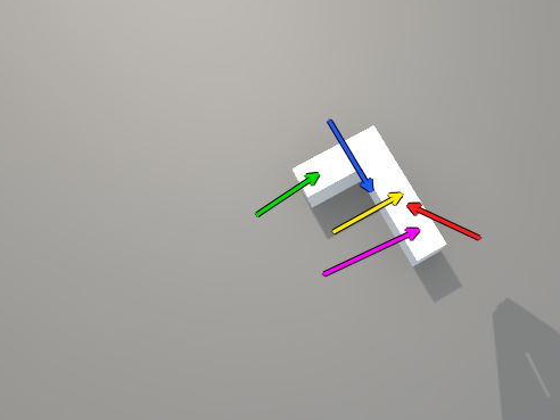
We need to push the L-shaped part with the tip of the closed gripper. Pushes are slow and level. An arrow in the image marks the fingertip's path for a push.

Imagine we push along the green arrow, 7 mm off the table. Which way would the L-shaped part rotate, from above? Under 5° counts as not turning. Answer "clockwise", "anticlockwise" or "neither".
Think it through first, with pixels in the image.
The push goes from [257, 214] to [317, 174].
In the image, it goes mostly right.
The center of mass is at [373, 190].
The push's line passes above the center of mass.
Pushing right, above the center of mass, turns it clockwise.
Answer: clockwise
